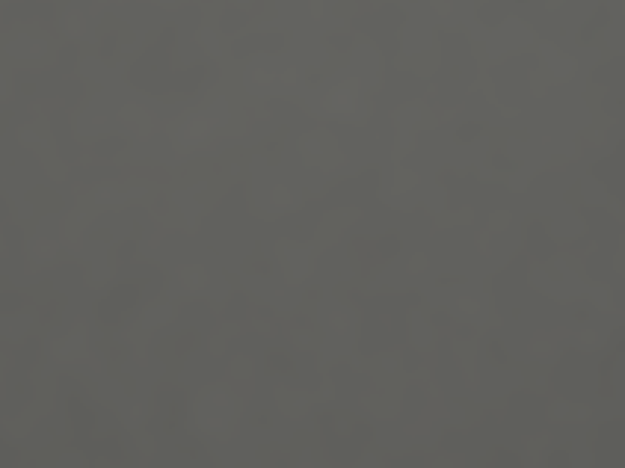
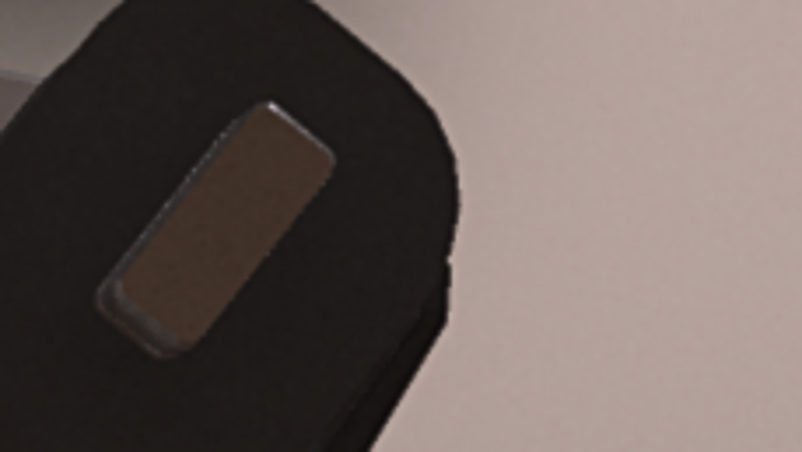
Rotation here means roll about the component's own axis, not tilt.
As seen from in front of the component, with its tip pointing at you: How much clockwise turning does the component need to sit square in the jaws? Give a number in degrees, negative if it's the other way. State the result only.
-29
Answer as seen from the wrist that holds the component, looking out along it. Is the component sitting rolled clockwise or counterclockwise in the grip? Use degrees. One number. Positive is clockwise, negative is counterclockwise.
-29
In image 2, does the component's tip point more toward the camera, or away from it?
Toward
